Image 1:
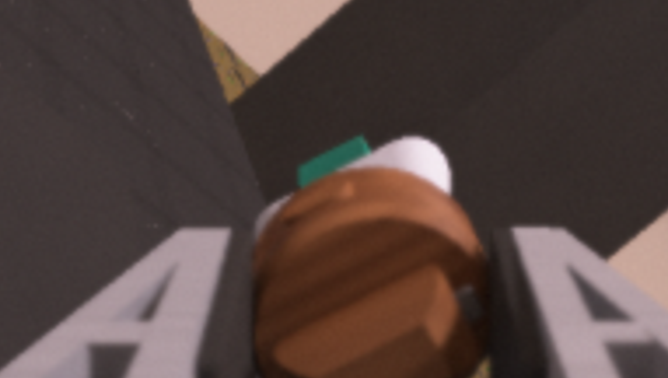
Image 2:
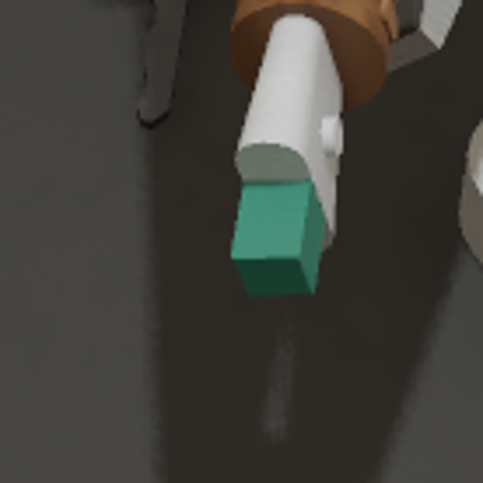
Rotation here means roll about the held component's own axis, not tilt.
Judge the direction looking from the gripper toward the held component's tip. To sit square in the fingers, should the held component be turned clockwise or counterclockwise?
clockwise
